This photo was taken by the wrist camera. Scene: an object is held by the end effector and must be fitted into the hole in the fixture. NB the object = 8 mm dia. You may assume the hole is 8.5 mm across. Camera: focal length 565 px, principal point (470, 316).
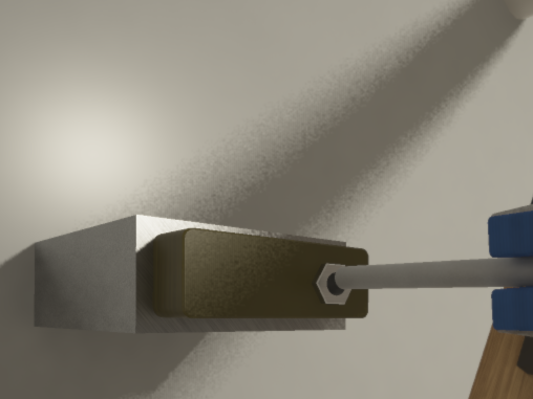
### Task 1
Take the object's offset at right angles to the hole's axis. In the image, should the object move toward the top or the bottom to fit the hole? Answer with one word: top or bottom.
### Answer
bottom

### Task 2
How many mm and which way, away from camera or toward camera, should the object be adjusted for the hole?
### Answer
4 mm away from the camera.

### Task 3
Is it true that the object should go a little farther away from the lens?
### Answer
Yes
